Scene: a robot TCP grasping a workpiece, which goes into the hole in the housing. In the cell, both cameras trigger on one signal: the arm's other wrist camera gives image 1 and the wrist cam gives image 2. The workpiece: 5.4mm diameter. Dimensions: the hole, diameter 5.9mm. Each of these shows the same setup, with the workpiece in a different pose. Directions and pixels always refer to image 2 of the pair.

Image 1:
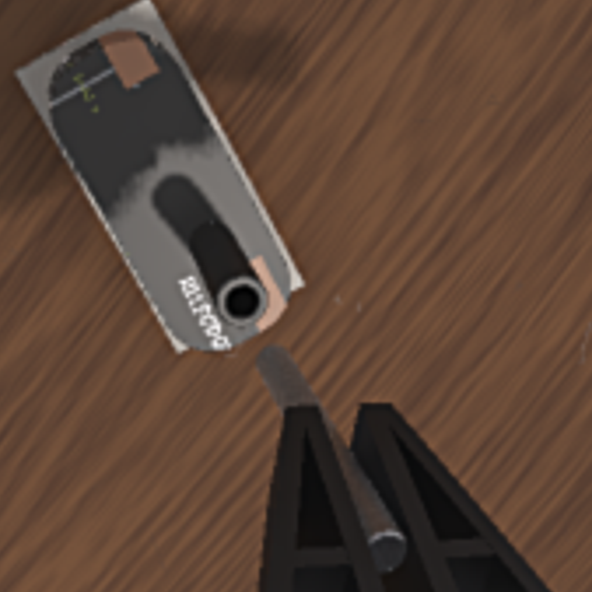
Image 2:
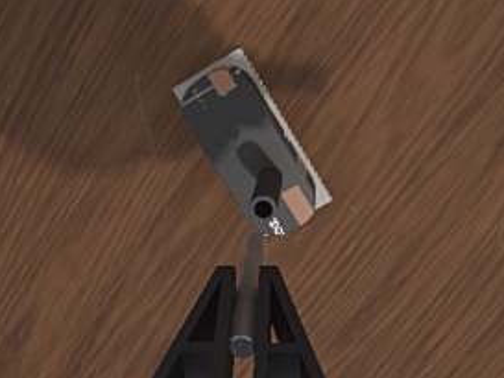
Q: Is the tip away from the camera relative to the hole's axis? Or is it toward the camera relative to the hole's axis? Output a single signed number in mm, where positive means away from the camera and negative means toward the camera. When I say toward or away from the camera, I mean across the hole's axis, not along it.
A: -0.1

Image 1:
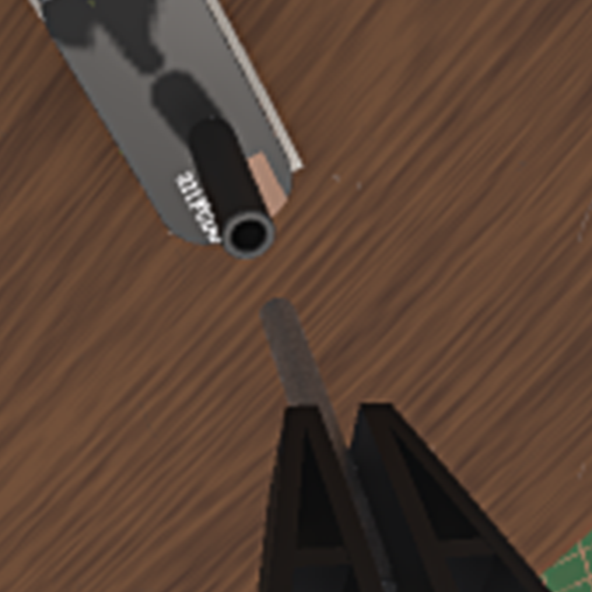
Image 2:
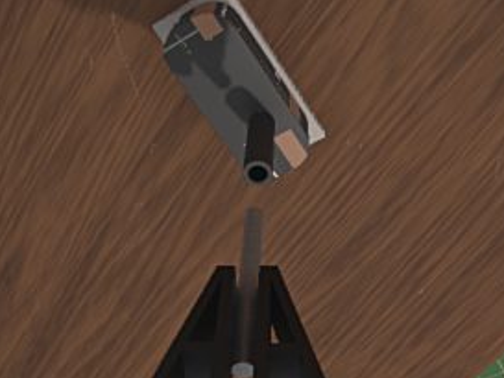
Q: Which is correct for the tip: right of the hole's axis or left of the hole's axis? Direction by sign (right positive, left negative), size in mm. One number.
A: -0.1
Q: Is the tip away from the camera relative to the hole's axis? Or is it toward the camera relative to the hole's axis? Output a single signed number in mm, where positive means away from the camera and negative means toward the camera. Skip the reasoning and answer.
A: -0.1
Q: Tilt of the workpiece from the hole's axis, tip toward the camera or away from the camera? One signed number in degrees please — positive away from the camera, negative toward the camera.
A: 0.0

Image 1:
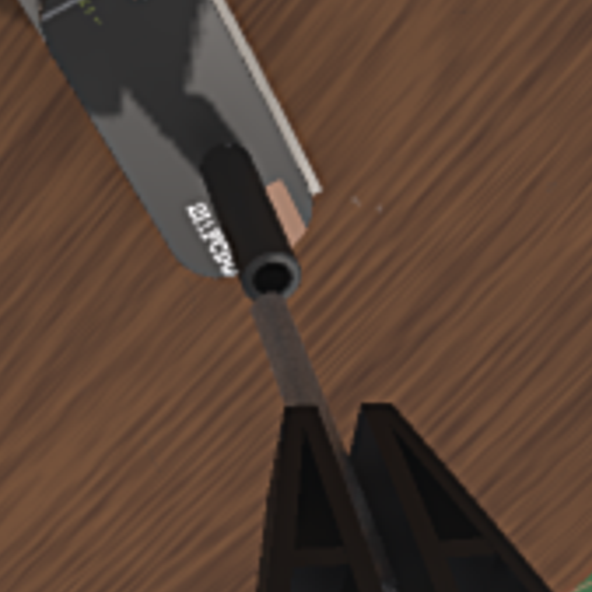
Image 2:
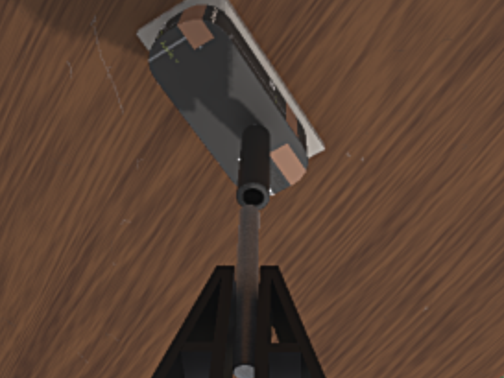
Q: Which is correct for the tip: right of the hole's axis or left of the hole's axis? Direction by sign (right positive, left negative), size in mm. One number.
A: -0.8
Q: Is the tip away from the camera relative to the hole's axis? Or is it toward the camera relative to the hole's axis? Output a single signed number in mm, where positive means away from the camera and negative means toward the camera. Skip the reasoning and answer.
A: 2.6
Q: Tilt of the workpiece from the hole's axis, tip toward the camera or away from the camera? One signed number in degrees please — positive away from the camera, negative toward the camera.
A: -0.8

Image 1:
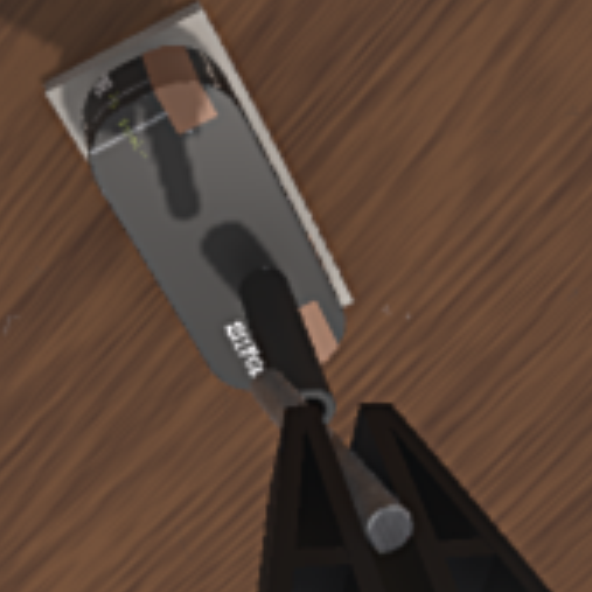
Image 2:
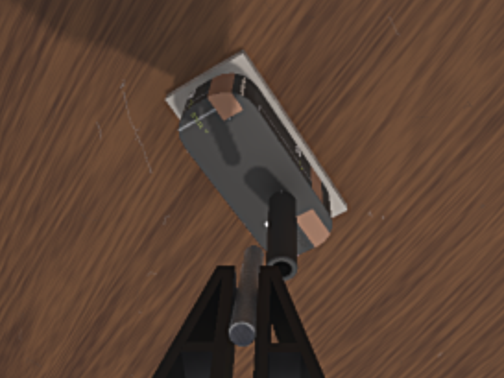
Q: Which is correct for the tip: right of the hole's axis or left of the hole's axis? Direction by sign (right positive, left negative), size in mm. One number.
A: -8.0
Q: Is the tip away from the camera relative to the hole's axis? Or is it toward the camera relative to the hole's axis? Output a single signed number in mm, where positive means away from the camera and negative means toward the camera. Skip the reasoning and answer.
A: -6.1
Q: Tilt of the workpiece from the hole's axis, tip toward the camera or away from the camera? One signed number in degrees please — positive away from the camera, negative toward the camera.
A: 21.3

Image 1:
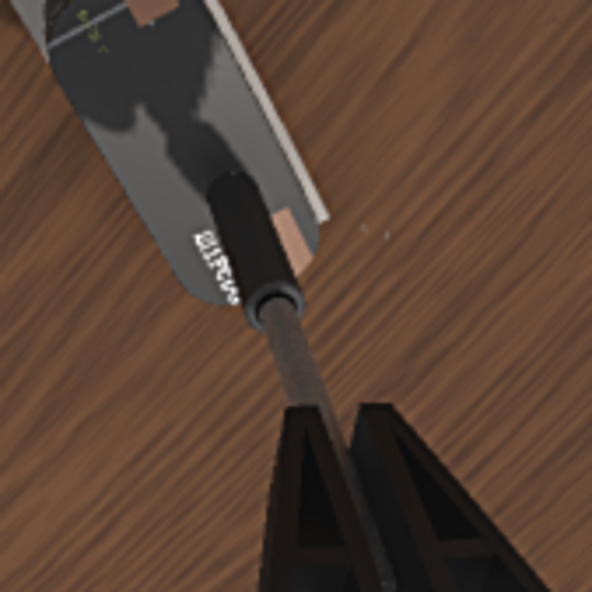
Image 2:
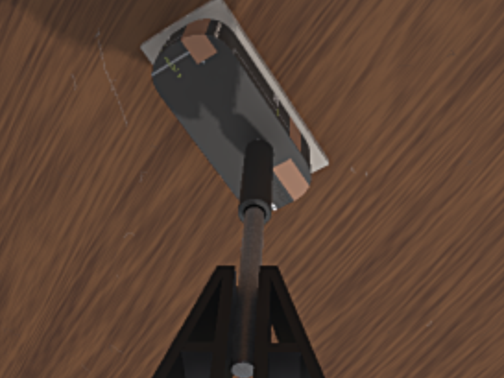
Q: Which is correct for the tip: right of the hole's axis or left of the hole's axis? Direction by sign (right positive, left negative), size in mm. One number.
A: 0.0
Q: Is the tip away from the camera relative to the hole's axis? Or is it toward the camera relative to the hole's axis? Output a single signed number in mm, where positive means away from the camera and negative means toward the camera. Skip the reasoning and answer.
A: 0.0
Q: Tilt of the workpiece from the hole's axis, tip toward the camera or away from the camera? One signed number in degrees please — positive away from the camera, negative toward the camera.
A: 0.0
